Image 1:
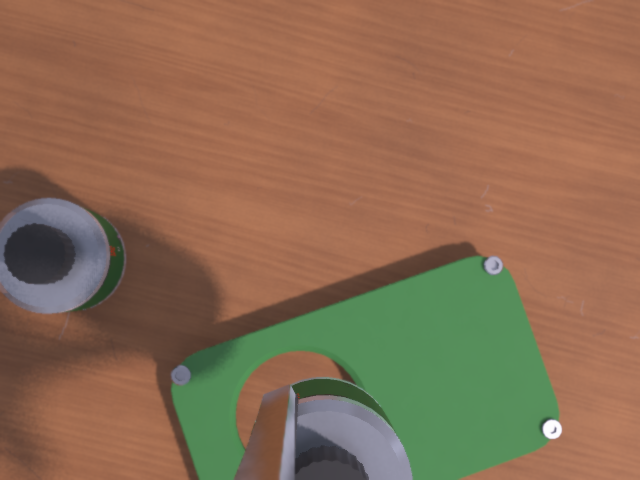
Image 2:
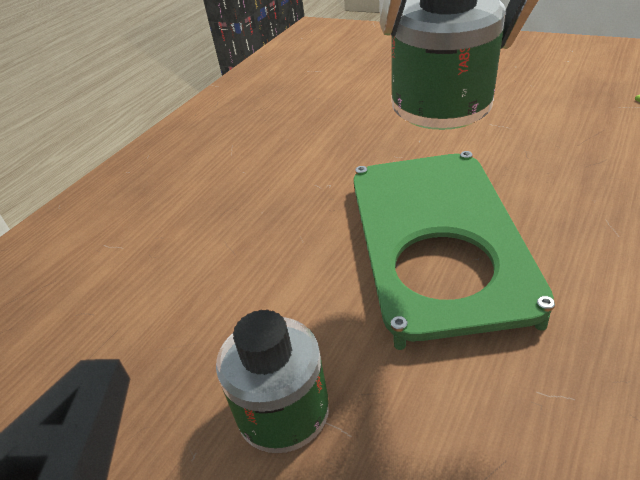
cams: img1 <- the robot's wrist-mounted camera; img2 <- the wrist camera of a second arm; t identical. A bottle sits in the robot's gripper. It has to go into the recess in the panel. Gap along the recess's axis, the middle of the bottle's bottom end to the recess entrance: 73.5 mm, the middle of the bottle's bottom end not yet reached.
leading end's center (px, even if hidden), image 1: (322, 448)
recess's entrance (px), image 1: (300, 416)
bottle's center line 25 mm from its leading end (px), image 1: (324, 474)
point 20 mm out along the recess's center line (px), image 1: (301, 426)
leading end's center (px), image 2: (441, 106)
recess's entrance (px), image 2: (443, 260)
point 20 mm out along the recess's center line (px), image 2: (445, 226)
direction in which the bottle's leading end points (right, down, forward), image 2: [0.09, 0.73, 0.68]
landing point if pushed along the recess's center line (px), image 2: (436, 254)
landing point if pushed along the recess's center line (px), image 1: (310, 406)

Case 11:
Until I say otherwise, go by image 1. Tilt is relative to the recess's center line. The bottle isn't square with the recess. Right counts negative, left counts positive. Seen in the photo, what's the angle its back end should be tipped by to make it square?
-1.6°

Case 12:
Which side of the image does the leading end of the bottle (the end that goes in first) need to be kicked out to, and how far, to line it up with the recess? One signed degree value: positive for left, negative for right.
1.6°

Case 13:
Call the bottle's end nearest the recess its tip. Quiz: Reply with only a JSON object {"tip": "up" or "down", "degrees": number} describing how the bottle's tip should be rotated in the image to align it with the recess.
{"tip": "down", "degrees": 2.1}

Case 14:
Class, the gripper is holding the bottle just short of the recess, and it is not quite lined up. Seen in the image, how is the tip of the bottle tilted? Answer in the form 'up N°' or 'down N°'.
up 2.1°

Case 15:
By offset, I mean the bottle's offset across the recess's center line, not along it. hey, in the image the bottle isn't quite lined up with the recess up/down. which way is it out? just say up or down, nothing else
up
